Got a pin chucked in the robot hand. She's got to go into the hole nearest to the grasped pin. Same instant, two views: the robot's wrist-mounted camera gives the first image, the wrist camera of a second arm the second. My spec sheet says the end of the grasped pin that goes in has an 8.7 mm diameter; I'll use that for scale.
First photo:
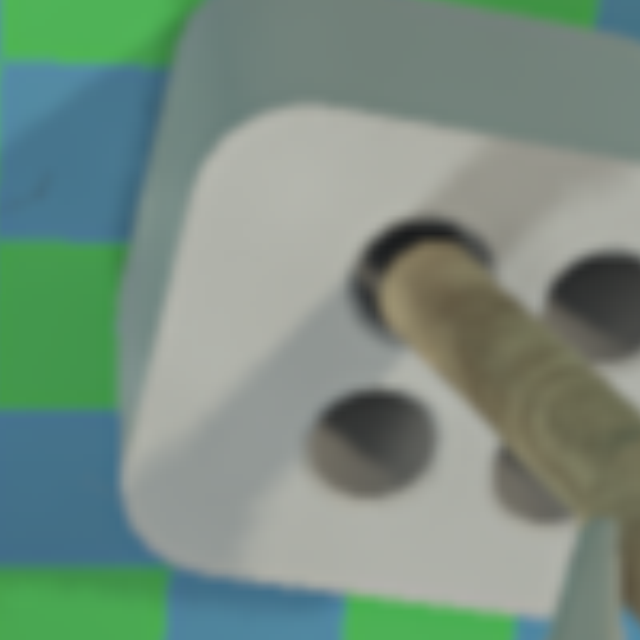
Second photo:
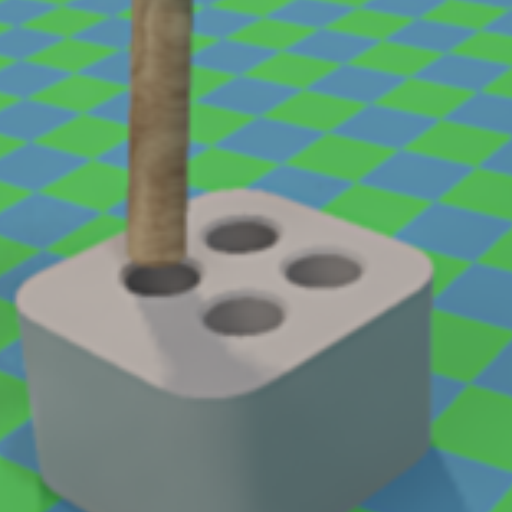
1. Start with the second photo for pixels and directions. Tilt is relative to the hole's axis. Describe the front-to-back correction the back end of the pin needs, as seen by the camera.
Leaning toward the camera

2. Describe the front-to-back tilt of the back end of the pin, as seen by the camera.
Leaning away from the camera

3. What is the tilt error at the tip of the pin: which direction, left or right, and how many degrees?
Left, 6°
